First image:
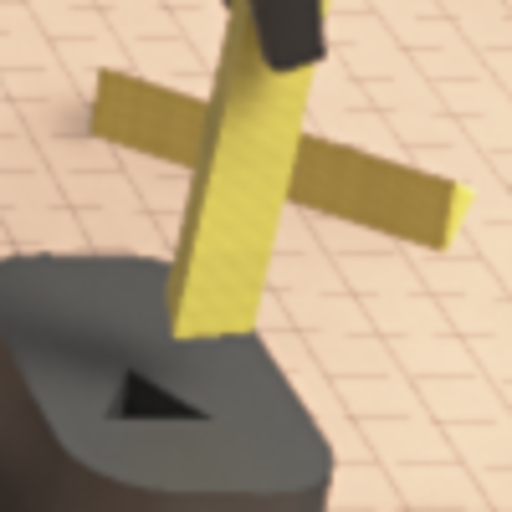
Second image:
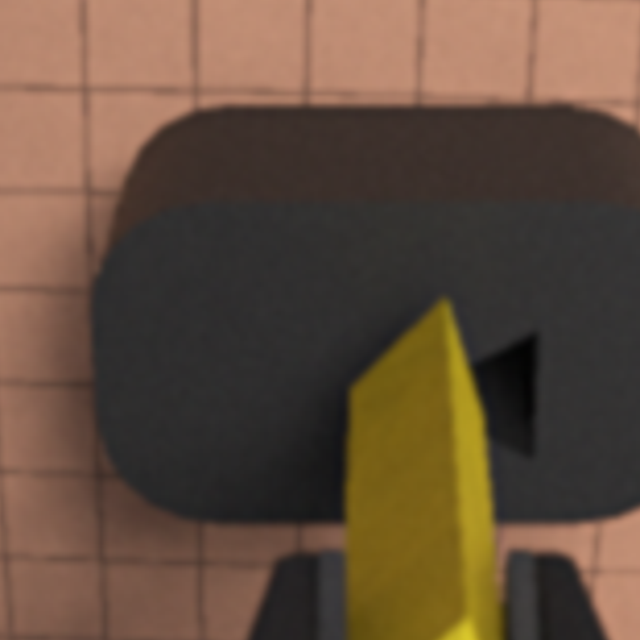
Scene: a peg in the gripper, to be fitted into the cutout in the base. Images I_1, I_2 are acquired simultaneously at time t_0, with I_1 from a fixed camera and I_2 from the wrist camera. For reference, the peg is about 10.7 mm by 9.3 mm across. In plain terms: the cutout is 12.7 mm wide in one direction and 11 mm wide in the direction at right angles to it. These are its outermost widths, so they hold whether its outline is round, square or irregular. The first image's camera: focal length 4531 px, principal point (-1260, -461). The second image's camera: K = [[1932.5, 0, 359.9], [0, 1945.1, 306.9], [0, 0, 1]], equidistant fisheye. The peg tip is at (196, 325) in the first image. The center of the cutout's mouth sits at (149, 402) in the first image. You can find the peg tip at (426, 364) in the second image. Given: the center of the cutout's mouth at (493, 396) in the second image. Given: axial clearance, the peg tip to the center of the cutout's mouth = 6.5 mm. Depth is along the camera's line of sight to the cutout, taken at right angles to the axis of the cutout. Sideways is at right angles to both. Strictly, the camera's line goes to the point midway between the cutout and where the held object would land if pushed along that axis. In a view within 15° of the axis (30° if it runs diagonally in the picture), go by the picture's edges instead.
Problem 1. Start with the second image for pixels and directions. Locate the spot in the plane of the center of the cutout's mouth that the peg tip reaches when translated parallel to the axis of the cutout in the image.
(423, 328)
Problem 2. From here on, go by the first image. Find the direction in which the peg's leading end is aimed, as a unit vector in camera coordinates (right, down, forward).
[-0.09, 0.94, 0.33]
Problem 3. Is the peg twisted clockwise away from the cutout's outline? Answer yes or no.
No
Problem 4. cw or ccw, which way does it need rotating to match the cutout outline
cw
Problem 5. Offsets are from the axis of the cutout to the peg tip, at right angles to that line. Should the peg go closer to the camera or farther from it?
Closer
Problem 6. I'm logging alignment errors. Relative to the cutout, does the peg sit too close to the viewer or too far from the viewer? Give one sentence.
It sits too far from the viewer.
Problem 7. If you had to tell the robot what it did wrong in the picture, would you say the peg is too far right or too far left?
I'd say it's too far right.
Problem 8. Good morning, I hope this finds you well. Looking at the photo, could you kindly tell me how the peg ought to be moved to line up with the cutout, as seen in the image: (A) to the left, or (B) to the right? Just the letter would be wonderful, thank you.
A
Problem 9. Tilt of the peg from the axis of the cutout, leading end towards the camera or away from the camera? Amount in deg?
2° towards
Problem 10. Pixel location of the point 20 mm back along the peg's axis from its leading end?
(232, 167)
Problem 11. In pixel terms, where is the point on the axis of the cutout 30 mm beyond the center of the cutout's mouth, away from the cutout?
(187, 164)
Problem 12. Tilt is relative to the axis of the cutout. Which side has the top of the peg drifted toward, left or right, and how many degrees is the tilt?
Right, 3°
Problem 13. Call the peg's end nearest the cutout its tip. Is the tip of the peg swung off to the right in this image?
No.
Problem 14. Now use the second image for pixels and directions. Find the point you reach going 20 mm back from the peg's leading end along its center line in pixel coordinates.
(431, 479)
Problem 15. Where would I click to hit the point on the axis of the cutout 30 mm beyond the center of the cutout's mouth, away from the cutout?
(518, 597)
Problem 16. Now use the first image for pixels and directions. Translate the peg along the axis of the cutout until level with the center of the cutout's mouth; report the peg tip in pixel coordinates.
(188, 375)
